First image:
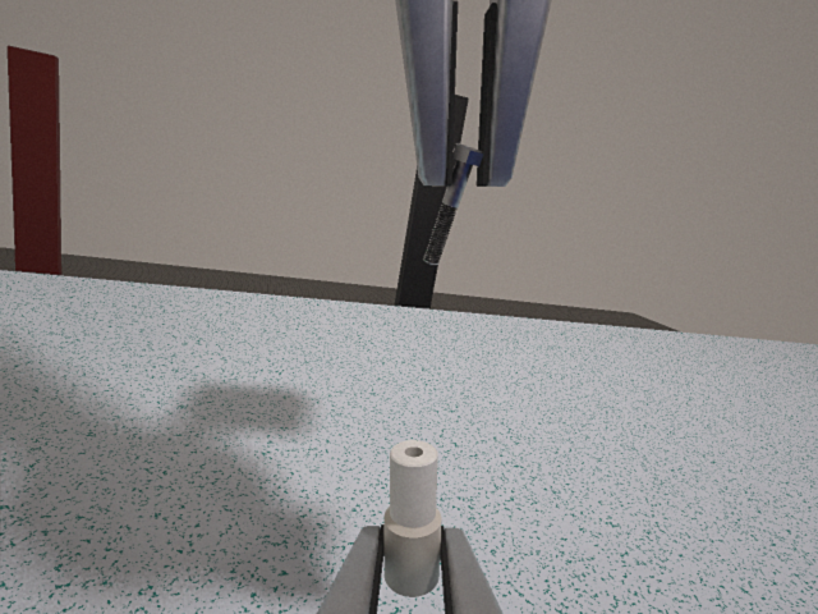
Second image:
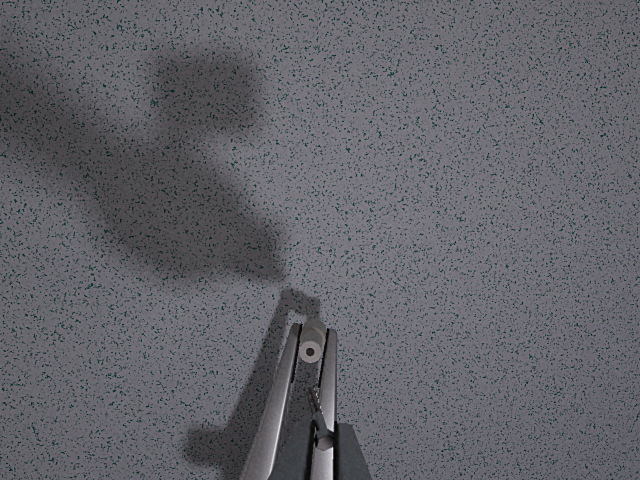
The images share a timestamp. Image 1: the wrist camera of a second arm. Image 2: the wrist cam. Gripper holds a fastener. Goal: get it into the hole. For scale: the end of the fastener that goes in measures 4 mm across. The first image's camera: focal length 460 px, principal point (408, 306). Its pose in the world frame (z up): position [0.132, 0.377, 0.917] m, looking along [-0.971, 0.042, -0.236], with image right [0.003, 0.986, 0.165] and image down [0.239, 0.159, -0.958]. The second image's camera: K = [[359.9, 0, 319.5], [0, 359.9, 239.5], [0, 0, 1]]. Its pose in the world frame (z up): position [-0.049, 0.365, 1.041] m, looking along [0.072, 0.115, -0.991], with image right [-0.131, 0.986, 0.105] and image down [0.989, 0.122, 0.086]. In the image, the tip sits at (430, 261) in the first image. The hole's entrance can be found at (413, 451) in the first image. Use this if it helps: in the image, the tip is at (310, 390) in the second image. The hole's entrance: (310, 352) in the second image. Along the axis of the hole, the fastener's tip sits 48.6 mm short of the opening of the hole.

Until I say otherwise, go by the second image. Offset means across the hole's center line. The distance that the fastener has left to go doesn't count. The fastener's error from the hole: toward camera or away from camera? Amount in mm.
Toward camera, 3.3 mm.
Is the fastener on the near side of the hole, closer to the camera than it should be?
Yes
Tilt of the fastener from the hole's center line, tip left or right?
left
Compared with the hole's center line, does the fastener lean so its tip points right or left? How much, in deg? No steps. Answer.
left, 17°
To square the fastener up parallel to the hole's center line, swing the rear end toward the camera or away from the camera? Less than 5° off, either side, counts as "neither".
toward
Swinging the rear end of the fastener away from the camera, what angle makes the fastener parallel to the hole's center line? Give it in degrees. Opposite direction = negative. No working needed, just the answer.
-9
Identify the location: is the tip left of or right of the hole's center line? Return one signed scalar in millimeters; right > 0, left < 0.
+3.1
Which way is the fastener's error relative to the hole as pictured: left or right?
Right
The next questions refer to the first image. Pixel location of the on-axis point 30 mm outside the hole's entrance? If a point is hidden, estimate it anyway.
(416, 340)
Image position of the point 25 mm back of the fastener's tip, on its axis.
(466, 156)
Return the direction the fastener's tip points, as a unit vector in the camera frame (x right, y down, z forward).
[-0.29, 0.88, 0.38]
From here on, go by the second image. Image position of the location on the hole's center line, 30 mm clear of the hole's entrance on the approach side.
(305, 376)
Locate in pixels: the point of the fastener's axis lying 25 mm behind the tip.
(324, 438)
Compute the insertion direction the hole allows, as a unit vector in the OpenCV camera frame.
[0.05, -0.07, 1.00]
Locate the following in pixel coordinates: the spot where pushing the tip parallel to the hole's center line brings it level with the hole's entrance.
(316, 347)
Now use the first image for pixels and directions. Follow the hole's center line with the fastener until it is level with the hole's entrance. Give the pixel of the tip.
(426, 445)
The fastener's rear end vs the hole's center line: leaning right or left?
right
